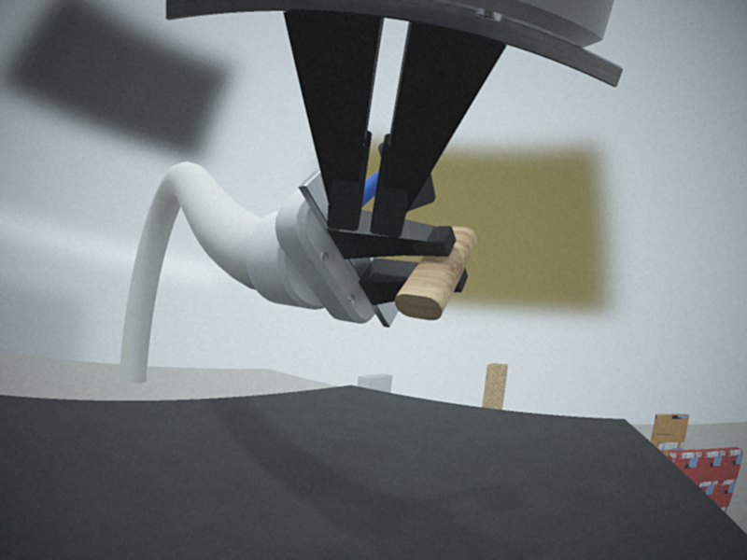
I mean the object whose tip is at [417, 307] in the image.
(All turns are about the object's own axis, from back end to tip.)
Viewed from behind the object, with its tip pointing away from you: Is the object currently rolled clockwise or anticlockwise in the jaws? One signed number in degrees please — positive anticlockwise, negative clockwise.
+6.7
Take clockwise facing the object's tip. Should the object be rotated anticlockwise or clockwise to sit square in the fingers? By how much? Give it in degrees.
6.7° anticlockwise
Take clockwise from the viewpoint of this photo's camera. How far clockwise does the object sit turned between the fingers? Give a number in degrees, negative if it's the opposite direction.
+6.7
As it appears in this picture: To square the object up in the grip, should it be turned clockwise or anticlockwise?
Anticlockwise
